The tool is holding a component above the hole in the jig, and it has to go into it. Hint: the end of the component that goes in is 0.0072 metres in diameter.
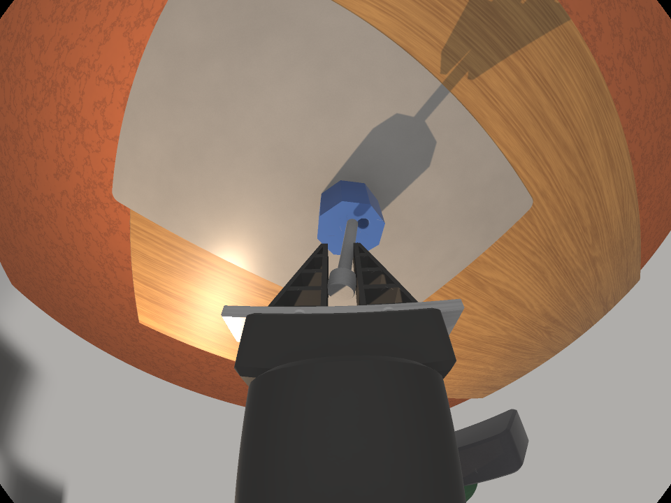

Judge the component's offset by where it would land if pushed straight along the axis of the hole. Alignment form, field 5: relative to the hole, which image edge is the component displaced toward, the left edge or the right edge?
Left edge
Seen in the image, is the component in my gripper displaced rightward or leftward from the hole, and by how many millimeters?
Leftward, 7.0 mm
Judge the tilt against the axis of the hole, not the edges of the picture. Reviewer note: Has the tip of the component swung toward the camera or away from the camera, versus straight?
The tip has swung 2° toward the camera.
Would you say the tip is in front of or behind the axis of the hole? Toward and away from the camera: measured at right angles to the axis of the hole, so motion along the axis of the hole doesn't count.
in front
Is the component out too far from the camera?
No
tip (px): (352, 223)
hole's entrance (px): (363, 223)
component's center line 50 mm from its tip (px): (342, 283)
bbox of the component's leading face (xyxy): [346, 218, 358, 227]
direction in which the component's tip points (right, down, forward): [0.15, -0.68, 0.72]
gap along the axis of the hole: 4.3 mm
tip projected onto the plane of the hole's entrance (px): (351, 219)
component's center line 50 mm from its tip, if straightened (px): (358, 279)
